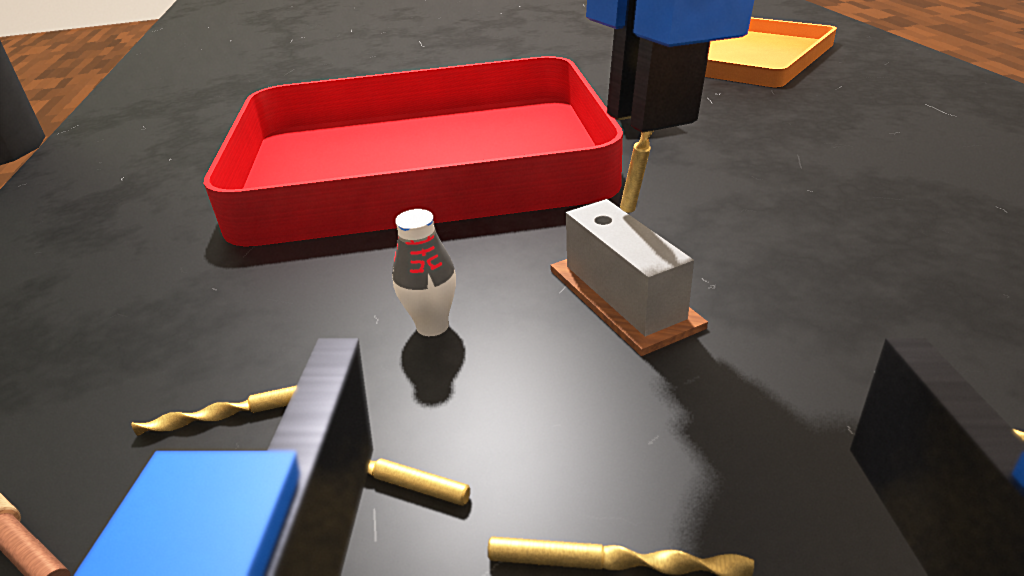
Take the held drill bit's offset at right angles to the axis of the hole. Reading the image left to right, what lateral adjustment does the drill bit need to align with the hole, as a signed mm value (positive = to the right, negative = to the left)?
-9.1 mm
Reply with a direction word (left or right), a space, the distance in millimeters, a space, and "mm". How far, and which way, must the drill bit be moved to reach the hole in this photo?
left 9.1 mm
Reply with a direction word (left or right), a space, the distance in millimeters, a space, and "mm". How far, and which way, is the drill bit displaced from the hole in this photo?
right 9.1 mm
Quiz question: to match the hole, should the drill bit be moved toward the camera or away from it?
Toward it
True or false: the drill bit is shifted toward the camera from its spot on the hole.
False
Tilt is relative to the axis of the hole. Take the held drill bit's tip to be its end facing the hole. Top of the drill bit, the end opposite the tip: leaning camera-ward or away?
Camera-ward
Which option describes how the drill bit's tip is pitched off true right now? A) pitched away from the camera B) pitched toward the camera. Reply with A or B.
A
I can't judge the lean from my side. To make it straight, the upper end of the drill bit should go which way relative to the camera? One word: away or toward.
away
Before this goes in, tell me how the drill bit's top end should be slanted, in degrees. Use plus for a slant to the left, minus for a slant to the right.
+8°
